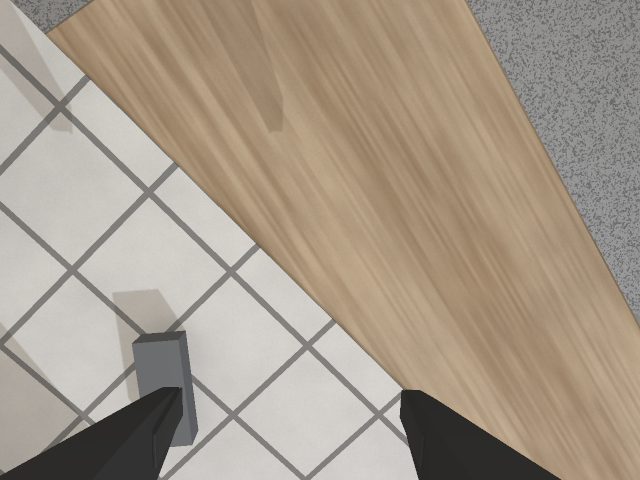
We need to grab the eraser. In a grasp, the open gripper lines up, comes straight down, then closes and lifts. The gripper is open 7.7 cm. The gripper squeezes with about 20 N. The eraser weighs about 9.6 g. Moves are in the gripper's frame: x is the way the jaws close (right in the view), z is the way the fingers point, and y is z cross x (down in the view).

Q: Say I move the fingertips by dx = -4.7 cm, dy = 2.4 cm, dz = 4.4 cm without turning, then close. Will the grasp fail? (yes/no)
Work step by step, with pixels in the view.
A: Open fingertips: (107, 397) and (275, 398)
Their height above the table: 0.8 cm
Way in: clear.
The fingers overlap it by 0.3 cm from their tips.
Width at the pads: 2.0 cm
Once gripped, the pads press on it head-on.
Weight: about 9.6 g
Center of mass: (166, 389), 0.3 cm horizontally from the middle of where it's gripped
The pads can hold that.
Answer: no

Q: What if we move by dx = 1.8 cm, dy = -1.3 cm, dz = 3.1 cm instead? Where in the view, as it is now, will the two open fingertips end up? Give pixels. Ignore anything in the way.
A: (247, 332) and (427, 335)
